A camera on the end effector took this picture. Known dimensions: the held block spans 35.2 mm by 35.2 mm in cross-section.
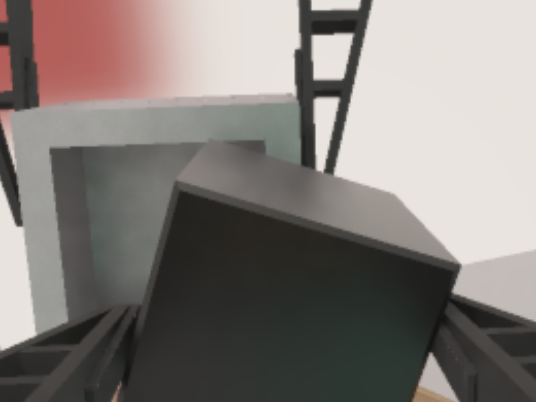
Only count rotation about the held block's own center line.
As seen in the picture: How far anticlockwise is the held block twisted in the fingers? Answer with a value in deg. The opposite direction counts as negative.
-19
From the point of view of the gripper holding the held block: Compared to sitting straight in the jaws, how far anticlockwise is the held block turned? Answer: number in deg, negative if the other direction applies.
-19
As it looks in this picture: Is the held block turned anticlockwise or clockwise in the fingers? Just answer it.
Clockwise
